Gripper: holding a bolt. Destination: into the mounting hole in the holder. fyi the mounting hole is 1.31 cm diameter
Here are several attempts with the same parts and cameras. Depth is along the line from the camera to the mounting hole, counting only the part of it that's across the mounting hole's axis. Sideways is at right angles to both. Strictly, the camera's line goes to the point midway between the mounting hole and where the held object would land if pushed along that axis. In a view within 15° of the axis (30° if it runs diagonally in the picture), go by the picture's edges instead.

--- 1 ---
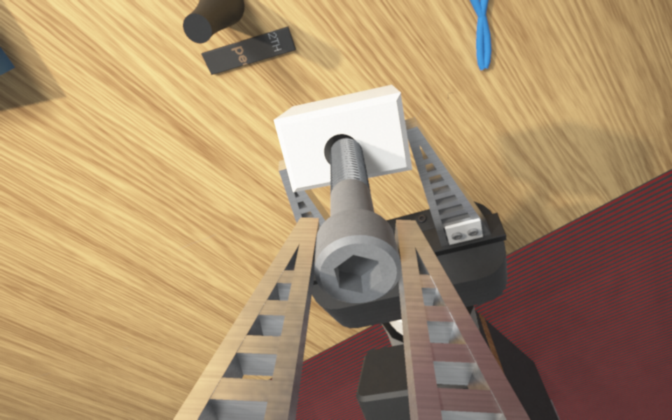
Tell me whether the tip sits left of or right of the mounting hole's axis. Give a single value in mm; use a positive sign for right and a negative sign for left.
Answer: 1.7
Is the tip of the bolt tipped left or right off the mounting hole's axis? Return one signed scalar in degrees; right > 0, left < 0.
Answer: -4.2
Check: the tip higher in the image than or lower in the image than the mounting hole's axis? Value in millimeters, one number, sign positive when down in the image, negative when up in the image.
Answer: 0.2
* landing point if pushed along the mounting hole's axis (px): x=346, y=152

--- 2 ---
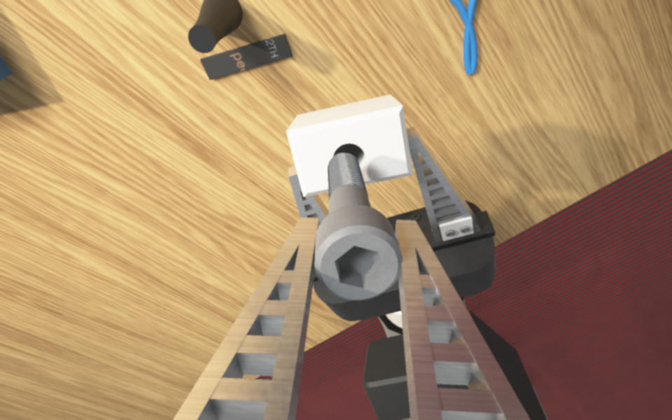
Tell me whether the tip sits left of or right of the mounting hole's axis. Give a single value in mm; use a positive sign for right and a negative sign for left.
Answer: -2.3
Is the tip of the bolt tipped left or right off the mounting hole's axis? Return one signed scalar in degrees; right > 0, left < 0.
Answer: -2.7
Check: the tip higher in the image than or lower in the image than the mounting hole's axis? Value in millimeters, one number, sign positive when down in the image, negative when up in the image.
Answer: -0.2
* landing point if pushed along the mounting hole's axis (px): x=343, y=159

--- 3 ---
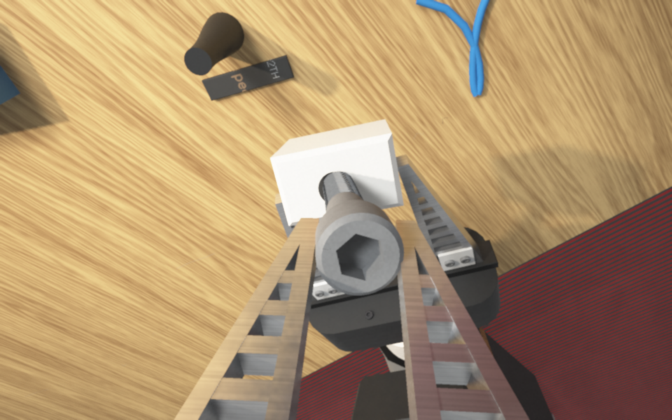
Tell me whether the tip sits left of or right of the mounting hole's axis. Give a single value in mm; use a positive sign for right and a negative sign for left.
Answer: 0.9
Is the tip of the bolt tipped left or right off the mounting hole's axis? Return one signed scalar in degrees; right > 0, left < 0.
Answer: -6.2
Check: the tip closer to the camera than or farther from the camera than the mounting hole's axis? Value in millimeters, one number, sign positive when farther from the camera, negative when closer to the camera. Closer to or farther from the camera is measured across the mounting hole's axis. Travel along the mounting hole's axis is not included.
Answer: -1.4
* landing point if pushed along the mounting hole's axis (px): x=338, y=185

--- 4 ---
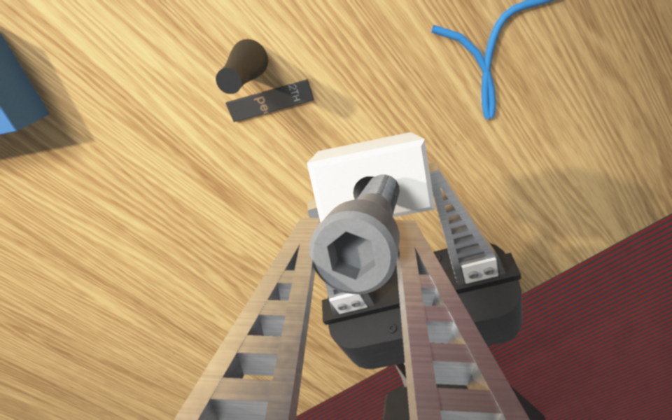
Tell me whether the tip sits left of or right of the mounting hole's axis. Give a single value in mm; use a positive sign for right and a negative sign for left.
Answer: 4.8
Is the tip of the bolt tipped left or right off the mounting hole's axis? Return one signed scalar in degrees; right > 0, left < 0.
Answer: 9.1
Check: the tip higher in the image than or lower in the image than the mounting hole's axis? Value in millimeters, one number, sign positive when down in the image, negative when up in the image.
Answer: -2.7
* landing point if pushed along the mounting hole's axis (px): x=382, y=185

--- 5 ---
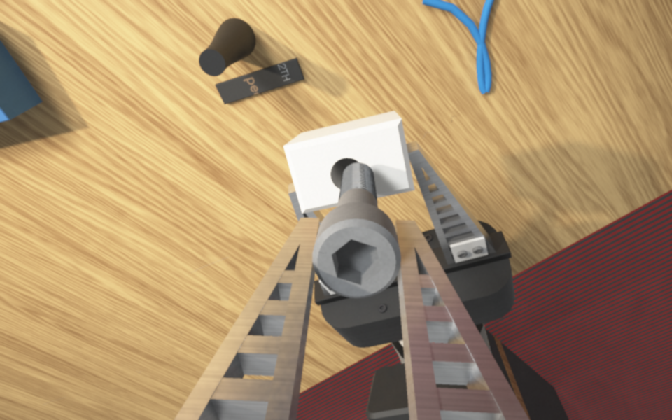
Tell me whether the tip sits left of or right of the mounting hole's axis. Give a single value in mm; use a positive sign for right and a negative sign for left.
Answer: 4.3
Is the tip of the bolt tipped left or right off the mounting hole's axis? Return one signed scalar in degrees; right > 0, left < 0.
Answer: -1.2
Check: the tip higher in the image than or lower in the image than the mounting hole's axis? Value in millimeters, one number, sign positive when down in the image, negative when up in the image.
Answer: -0.3
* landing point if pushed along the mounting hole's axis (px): x=358, y=174

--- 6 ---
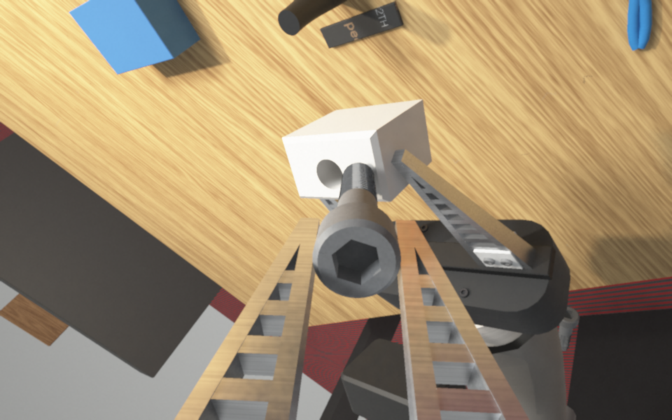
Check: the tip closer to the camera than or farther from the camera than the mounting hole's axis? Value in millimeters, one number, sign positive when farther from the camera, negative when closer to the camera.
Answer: -13.6
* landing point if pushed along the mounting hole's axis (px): x=362, y=174

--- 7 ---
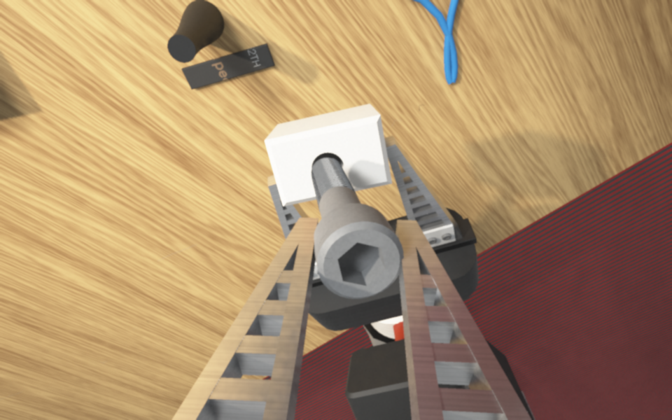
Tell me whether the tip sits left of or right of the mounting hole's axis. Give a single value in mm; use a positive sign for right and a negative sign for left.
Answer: -0.4
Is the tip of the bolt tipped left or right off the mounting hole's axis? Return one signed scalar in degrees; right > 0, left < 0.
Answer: -6.8
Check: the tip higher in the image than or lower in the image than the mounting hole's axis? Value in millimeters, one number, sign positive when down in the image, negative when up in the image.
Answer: -1.4
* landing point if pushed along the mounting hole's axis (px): x=326, y=165
